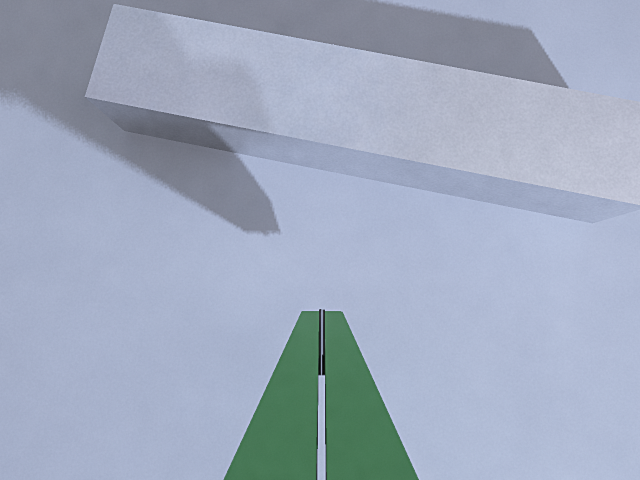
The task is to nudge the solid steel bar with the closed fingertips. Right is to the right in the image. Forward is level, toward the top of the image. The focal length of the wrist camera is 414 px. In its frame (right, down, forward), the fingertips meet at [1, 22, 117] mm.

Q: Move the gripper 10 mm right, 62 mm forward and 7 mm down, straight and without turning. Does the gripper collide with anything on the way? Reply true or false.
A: true

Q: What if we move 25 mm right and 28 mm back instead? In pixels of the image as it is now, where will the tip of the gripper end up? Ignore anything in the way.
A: [413, 421]

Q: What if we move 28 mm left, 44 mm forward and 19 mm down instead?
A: [240, 185]

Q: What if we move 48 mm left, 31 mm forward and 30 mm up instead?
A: [107, 180]

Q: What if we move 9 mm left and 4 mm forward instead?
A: [291, 304]

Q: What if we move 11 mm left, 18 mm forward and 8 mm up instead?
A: [279, 253]
